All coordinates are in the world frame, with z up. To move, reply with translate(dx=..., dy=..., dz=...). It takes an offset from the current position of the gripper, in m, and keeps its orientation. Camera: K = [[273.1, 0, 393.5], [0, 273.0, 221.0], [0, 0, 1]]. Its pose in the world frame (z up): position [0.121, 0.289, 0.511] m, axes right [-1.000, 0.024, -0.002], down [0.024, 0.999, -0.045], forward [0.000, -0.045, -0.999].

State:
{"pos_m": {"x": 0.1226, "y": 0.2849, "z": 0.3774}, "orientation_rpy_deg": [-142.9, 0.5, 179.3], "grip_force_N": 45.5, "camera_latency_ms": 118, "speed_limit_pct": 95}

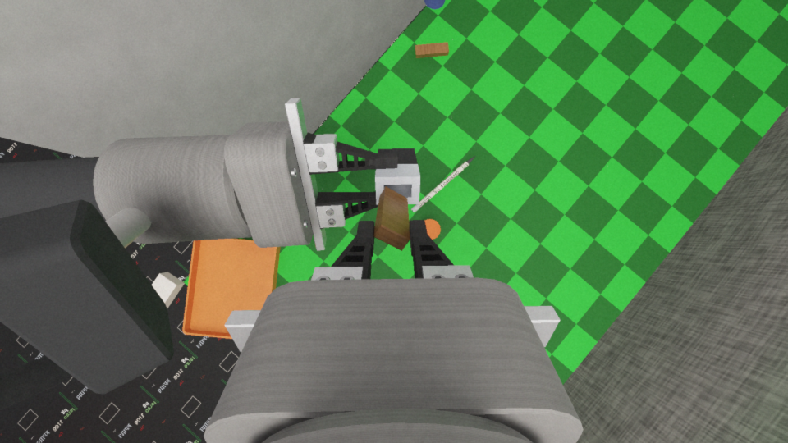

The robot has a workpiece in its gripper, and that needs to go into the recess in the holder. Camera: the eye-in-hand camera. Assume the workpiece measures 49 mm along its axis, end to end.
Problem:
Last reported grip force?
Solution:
45.5 N
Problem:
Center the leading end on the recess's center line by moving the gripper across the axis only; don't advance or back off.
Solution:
translate(dx=-0.0026, dy=-0.0026, dz=0.0020)
